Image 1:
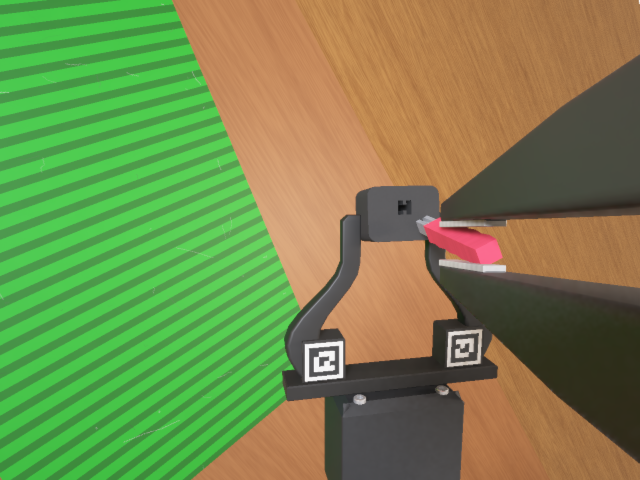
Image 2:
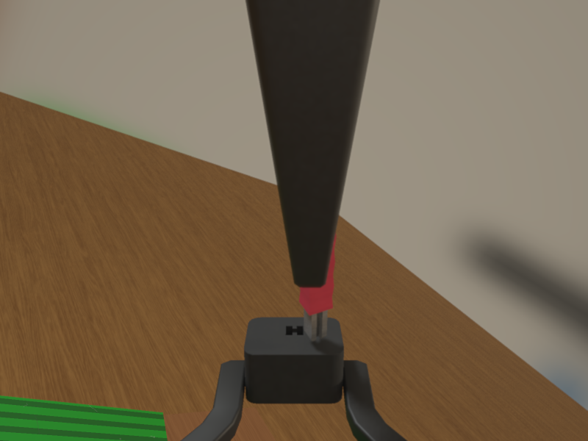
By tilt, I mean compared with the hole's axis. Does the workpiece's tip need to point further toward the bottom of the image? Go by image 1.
Yes

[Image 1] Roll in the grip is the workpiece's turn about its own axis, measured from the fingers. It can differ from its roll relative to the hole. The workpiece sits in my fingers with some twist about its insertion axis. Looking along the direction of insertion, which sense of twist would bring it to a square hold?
Clockwise

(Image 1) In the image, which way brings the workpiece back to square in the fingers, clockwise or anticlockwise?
clockwise

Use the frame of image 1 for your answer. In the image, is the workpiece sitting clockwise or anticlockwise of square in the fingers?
anticlockwise

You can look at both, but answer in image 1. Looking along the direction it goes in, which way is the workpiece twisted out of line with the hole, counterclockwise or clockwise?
It's twisted 25° counterclockwise out of line.

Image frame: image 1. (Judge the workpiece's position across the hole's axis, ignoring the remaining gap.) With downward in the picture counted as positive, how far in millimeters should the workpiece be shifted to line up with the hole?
-6.5 mm

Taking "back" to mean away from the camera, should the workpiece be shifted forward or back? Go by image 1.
forward

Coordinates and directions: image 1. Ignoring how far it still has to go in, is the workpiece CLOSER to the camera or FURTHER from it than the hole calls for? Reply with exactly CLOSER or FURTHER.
FURTHER
